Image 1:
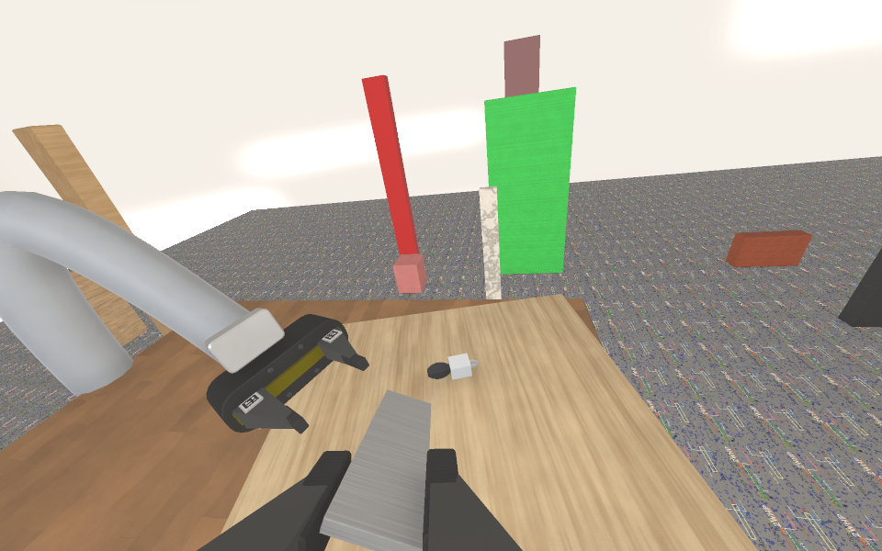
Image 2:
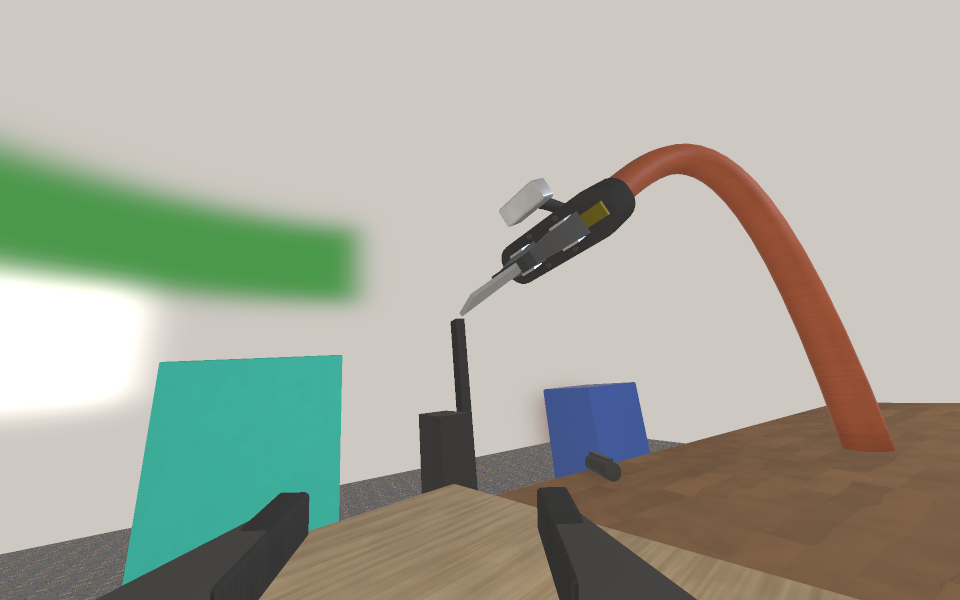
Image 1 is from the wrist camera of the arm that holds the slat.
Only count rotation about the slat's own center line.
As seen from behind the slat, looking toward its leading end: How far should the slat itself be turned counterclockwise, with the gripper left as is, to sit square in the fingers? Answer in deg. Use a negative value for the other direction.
18
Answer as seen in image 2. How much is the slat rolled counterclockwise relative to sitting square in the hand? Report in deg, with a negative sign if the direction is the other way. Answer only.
18
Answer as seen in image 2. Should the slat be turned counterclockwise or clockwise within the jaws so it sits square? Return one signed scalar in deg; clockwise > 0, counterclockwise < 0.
18
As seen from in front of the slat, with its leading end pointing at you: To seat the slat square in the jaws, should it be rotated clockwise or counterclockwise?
clockwise
